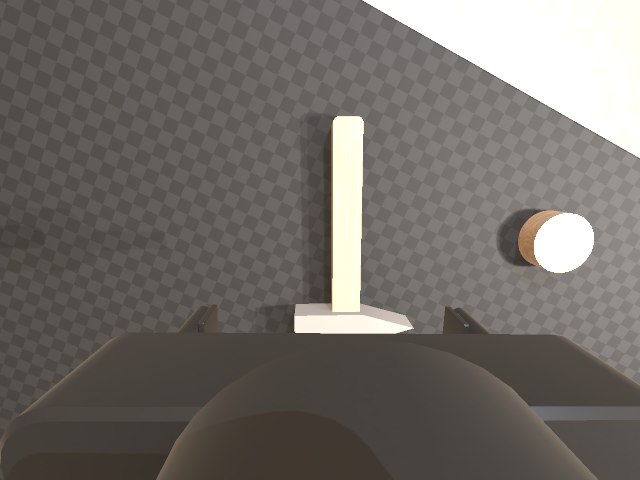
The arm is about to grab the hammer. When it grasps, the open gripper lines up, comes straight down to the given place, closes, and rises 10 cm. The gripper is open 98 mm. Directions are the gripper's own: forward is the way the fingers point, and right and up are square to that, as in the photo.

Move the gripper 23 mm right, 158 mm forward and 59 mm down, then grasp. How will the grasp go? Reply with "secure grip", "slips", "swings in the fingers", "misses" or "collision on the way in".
secure grip

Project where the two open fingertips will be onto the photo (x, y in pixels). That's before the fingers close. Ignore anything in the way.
(291, 305) and (395, 305)

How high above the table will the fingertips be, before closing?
9 mm
